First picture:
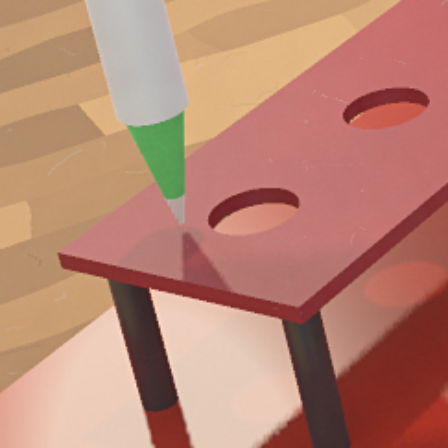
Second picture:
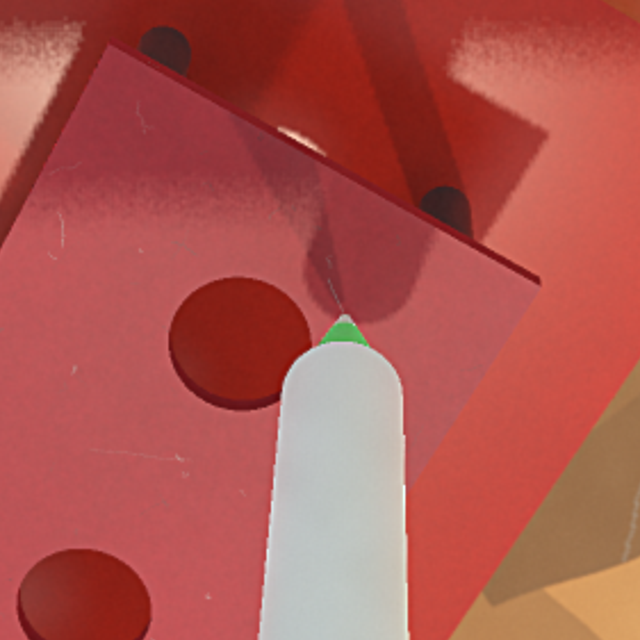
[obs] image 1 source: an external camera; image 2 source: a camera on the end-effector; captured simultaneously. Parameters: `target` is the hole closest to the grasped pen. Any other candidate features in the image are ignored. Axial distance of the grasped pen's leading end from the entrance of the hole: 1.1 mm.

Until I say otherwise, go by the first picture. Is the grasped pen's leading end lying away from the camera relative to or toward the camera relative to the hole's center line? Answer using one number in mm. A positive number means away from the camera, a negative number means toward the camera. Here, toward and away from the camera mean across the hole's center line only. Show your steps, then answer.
The first picture: leading end at x=181, y=221, hole at x=253, y=211
The second picture: leading end at x=344, y=319, hole at x=240, y=344
Let g be the gap along the axis, d the offset away from the first picture's camera, and s the offset to the right in the first picture
s ≈ -9.4 mm
In the first picture it looks 0.8 mm out along the axis: 0.89 g + 0.46 d + 0.01 s = 0.8
In the second picture it looks -3.4 mm out along the axis: 0.37 g + 0.84 d + 0.4 s = -3.4
Solving: g = 1.0 mm, d = 0.0 mm
Final answer: 0.0
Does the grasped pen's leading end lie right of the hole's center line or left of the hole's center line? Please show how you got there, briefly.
Leading end at x=181, y=221, hole at x=253, y=211
Gap along the axis ≈ 1.1 mm
Pushed straight in, it lands at x=183, y=228
Its miss has a component of 72.3 px left
Scale that way ≈ 7.71 px/mm
Offset = 72.3 / 7.71 = 9.4 mm
Final answer: left
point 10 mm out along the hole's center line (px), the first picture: x=237, y=144
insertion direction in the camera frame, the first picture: [0.16, 0.88, 0.45]
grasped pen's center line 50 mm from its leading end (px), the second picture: x=335, y=597
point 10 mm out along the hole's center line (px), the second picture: x=233, y=390
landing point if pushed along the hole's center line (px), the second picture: x=345, y=314
